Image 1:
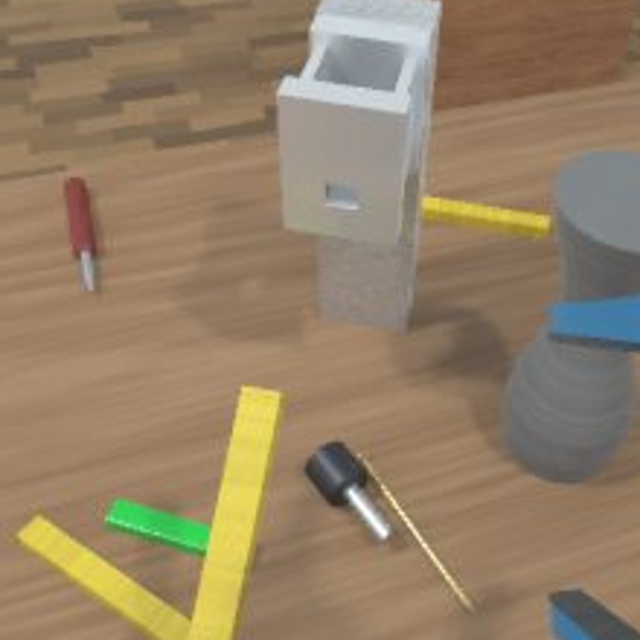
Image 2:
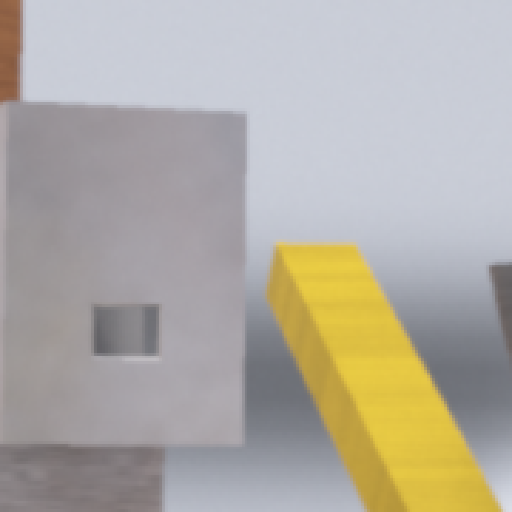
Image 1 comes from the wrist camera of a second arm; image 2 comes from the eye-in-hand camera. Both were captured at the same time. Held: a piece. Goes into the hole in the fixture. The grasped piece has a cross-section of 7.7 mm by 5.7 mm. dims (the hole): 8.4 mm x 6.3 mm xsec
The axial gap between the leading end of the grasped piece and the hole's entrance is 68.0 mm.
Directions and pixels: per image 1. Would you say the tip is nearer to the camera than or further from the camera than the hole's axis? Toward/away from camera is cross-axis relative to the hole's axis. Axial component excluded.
Nearer

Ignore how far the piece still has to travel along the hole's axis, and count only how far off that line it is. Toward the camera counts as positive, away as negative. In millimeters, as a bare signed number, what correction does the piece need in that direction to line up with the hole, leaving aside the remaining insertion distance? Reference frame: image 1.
-5.3

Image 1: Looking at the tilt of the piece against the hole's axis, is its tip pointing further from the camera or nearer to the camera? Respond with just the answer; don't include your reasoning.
Nearer

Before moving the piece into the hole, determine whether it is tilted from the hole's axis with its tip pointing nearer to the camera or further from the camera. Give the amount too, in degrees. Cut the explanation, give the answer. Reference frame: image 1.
Nearer, 33°

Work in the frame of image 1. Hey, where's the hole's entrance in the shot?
(340, 196)

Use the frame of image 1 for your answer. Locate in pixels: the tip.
(264, 390)

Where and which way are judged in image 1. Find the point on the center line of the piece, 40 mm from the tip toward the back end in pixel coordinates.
(220, 600)

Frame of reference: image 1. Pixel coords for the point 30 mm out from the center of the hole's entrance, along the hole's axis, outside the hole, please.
(312, 277)

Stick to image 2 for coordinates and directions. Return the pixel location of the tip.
(310, 269)

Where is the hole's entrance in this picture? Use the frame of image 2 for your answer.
(127, 331)

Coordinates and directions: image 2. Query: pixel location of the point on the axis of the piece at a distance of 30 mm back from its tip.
(409, 465)

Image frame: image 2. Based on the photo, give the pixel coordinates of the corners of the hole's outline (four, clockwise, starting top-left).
(94, 305), (160, 306), (159, 357), (94, 356)

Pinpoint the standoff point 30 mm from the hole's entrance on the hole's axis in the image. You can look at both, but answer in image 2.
(194, 330)

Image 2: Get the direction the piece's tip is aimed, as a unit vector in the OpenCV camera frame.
[-0.22, -0.55, 0.80]

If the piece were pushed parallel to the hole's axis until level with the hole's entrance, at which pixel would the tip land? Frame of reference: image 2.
(129, 287)

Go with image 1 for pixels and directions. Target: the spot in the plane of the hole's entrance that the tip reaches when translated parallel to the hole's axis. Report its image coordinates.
(341, 180)

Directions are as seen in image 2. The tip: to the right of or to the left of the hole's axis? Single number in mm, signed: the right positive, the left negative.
0.2
